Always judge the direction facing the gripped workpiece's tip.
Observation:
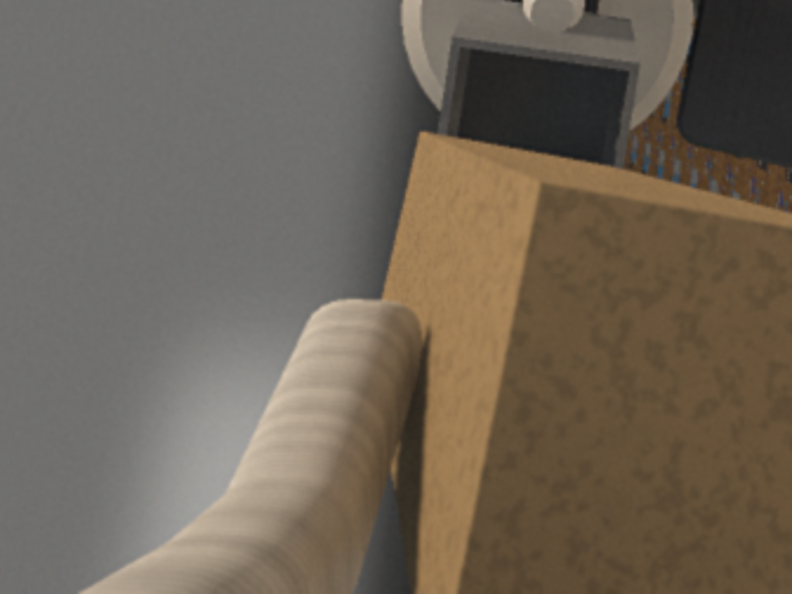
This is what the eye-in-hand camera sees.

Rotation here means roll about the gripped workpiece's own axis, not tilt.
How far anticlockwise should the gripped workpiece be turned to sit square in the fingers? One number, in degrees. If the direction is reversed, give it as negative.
-9

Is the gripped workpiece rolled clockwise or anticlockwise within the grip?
anticlockwise
